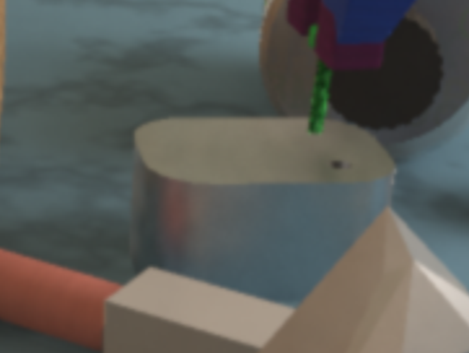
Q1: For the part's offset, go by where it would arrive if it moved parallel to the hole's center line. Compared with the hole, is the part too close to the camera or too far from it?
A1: Too far
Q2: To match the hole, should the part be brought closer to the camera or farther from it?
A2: Closer
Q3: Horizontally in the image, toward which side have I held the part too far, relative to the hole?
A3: The left.
